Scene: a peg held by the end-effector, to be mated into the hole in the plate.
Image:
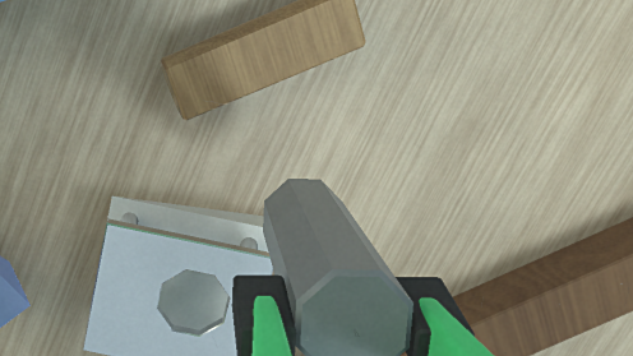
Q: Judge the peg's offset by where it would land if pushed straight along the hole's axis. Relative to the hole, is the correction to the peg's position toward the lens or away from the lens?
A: Away from the lens

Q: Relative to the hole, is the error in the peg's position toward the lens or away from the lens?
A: Toward the lens

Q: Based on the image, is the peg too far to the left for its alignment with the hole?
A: No

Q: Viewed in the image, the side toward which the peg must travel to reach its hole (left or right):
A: Left

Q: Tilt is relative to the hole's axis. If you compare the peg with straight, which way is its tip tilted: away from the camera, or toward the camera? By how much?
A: Away from the camera, 6 degrees

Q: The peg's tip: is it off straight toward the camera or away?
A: Away, by 6°.

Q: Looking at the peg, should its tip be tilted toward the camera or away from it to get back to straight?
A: toward

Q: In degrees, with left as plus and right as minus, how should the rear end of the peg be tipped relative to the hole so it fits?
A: +2°

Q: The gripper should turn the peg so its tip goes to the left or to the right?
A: So the tip goes to the right.

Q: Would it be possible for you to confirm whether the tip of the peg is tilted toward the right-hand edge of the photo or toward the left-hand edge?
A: It is tilted toward the left-hand edge.
